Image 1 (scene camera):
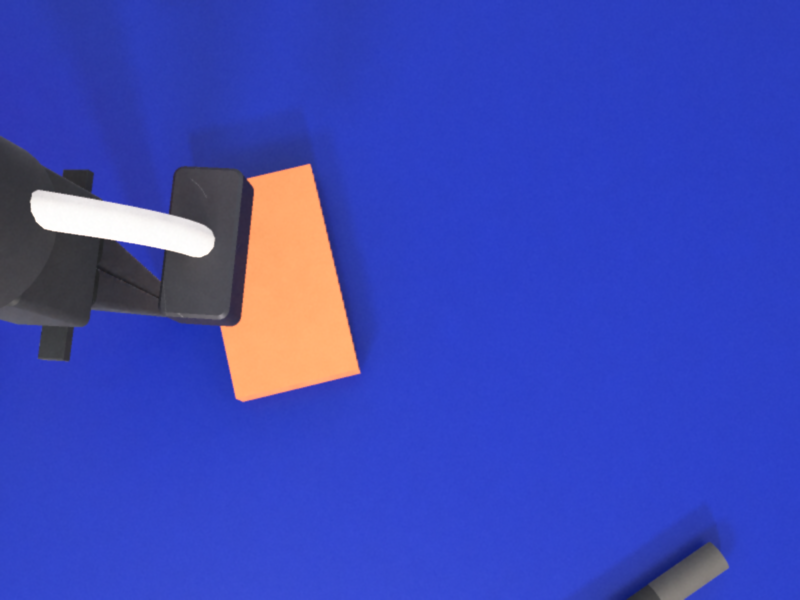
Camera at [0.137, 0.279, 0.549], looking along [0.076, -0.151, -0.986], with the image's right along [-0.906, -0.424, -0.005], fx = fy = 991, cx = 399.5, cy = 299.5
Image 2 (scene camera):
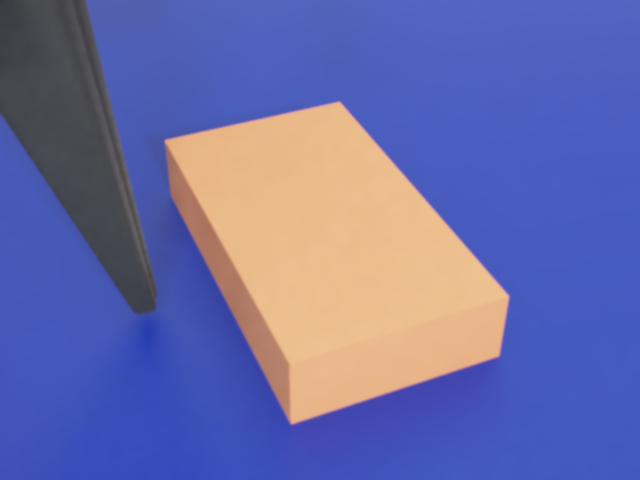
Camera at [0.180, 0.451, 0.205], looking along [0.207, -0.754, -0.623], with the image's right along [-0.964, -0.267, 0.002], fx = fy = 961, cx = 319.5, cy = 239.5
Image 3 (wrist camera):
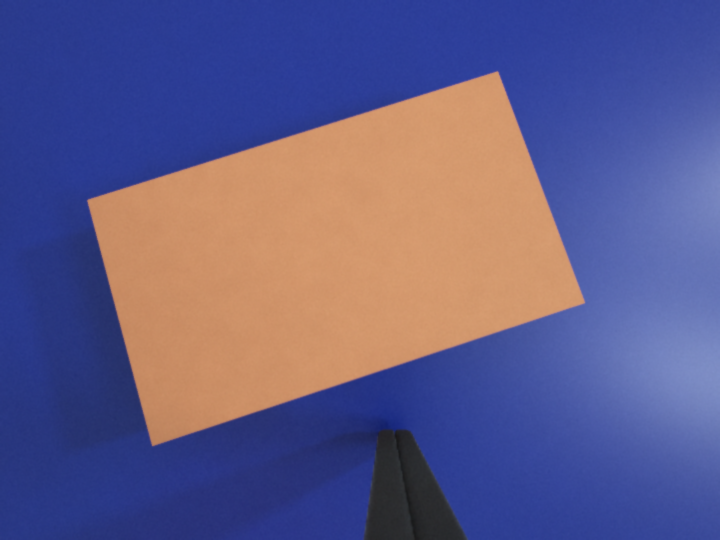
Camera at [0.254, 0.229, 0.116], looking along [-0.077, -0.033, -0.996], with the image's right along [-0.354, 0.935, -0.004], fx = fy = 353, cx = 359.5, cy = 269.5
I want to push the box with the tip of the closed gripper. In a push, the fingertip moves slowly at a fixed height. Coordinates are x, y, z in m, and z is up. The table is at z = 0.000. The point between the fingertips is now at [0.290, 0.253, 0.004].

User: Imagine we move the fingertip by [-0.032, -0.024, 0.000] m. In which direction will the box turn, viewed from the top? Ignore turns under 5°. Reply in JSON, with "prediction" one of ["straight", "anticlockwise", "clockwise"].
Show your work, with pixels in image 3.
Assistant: The push goes from [394, 438] to [356, 311].
In image 3, it goes mostly up.
The center of mass is at [335, 256].
The push's line passes through the center of mass.
Pushing up, through the center of mass, slides it with almost no turn.
Answer: {"prediction": "straight"}
